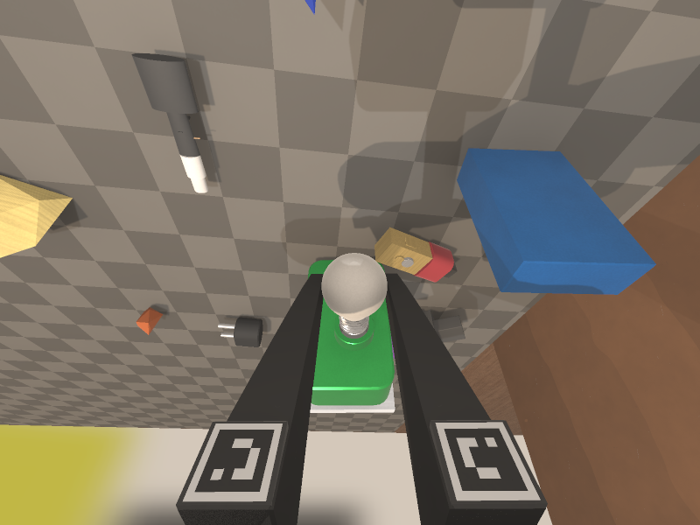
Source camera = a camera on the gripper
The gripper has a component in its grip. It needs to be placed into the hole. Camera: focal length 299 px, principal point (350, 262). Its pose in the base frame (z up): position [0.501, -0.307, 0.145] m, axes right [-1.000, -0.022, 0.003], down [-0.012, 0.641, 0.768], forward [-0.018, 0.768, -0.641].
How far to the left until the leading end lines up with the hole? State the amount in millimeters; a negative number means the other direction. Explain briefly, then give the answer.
Leading end at (354, 322), hole at (354, 324)
Gap along the axis ≈ 2.9 mm
Pushed straight in, it lands at (354, 324)
Its miss has a component of 0.0 px to the left
Scale that way ≈ 1.71 px/mm
Offset = 0.0 / 1.71 = 0.0 mm
Final answer: 0.0

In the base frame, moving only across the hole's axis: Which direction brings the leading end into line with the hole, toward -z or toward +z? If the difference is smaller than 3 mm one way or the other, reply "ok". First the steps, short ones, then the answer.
Move to the right ≈ 0.0 mm, along [-1.00, -0.03, 0.02]
Move away from the viewer ≈ 0.0 mm, along [-0.02, 0.00, -1.00]
z: 0.0 × 0.02 + 0.0 × -1.0 = 0.0 mm
Final answer: ok

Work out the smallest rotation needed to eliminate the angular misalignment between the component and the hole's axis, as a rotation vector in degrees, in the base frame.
[0, 0, 0]

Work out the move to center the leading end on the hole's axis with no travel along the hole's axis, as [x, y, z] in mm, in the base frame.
[0.0, 0.0, 0.0]

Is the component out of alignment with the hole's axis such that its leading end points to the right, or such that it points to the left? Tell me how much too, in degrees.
0°
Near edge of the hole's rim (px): (353, 338)
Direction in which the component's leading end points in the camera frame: [0.01, 0.64, 0.77]
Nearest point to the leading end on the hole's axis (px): (354, 322)
